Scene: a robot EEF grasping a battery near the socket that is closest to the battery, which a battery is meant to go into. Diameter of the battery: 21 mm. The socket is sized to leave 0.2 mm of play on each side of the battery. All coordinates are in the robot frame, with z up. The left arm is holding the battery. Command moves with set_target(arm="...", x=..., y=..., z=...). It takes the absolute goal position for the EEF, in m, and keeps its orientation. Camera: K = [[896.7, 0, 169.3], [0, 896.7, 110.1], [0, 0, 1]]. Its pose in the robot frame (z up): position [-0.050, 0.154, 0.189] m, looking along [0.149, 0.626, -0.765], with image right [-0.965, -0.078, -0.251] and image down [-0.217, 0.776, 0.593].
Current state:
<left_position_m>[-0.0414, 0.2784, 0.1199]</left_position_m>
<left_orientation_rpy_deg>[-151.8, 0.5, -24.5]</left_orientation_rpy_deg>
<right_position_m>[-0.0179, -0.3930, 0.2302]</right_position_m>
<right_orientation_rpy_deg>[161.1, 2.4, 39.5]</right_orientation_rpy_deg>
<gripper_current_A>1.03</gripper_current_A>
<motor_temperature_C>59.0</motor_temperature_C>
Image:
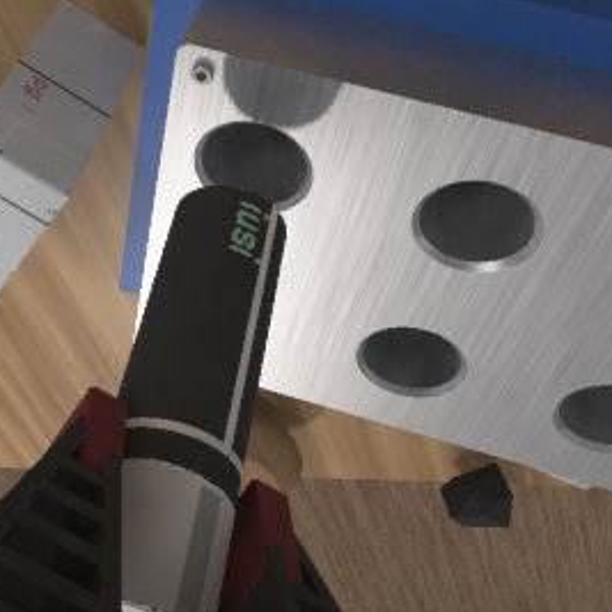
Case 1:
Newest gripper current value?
1.03 A

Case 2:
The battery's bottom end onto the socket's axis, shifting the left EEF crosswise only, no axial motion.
set_target(arm="left", x=-0.0425, y=0.2794, z=0.1199)
